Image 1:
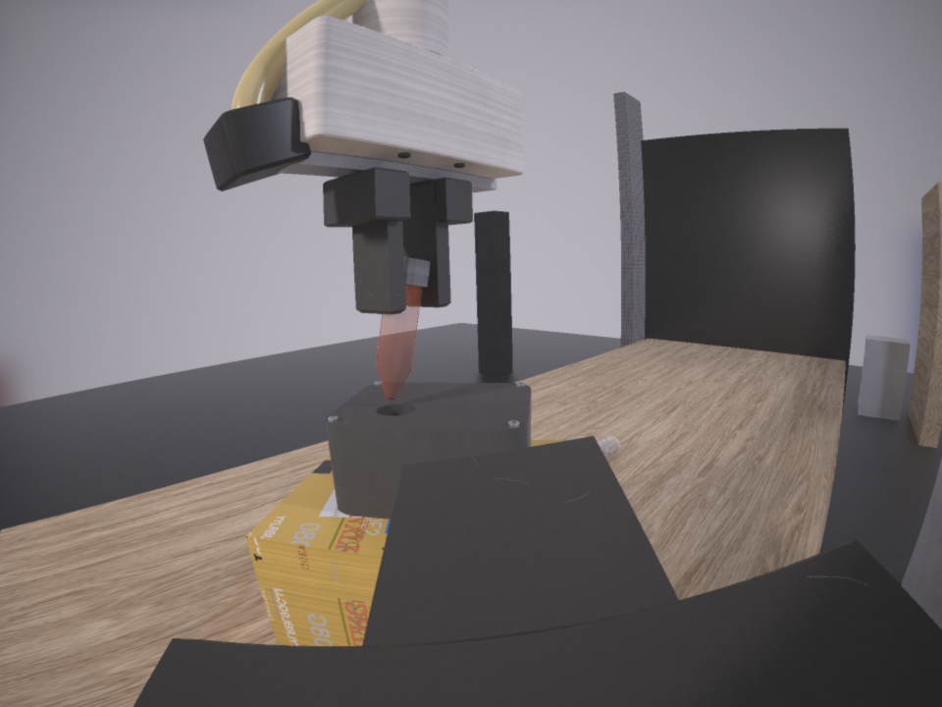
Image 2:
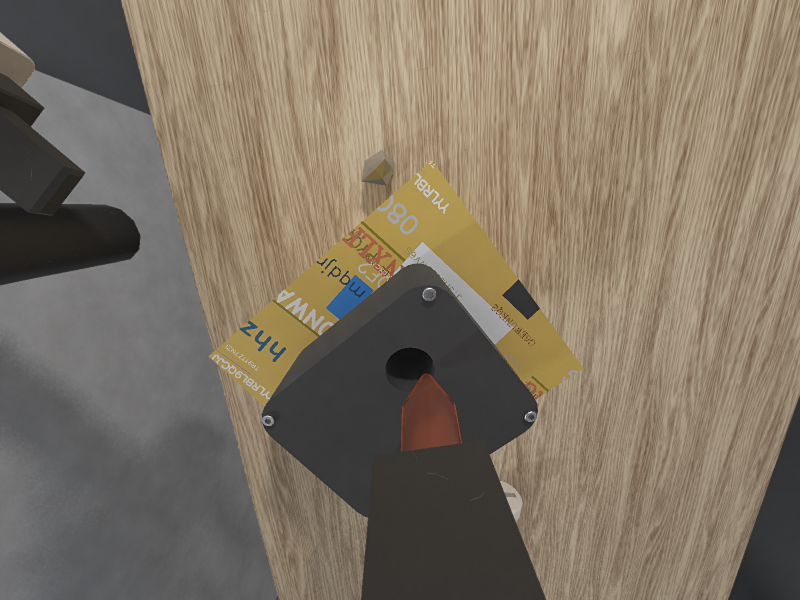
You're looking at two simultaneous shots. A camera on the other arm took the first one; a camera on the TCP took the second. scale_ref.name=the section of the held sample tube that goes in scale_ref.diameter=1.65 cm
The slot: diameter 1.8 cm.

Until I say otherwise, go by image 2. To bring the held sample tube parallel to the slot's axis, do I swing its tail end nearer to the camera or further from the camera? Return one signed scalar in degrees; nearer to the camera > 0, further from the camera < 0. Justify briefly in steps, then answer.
If it were straight, the held sample tube would be seen about 32° from end-on
It's seen about 42° from end-on
Its tail end leans 42 - 32 = 10° further from the camera, so its tip points nearer to the camera
Answer: 10
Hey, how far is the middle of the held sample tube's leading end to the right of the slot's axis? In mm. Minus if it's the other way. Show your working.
Tip at (426, 378), slot at (410, 370)
Gap along the axis ≈ 3.8 mm
Pushed straight in, it lands at (425, 372)
Its miss has a component of 14.8 px to the right
Scale that way ≈ 2.78 px/mm
Offset = 14.8 / 2.78 = 5.3 mm
Answer: 5.3
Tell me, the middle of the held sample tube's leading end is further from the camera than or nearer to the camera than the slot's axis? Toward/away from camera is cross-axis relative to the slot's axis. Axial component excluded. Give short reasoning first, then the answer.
Image 2: tip at (426, 378), slot at (410, 370)
Image 1: tip at (390, 398), slot at (395, 409)
Let g be the gap along the axis, d the offset away from image 2's camera, and s the offset to the right in image 2
s ≈ 5.3 mm
In image 2 it looks 3.1 mm out along the axis: 0.5 g + 0.87 d - 0.04 s = 3.1
In image 1 it looks 5.1 mm out along the axis: 0.96 g + 0.19 d + 0.22 s = 5.1
Solving: g = 3.8 mm, d = 1.6 mm
Answer: Further
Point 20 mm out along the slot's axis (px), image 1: (392, 366)
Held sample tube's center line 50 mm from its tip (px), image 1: (403, 289)
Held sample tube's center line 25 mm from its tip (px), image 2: (430, 440)
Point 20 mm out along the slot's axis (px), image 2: (413, 404)
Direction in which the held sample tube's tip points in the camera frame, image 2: [0.04, -0.45, 0.89]
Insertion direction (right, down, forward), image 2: [-0.01, -0.28, 0.96]
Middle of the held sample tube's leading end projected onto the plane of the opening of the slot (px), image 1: (390, 406)
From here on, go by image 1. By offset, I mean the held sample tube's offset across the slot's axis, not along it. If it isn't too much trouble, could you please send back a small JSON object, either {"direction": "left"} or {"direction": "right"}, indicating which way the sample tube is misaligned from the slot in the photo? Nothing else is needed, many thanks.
{"direction": "left"}
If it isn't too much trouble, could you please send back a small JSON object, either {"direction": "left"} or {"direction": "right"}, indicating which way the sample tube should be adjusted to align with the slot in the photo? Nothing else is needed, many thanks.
{"direction": "right"}
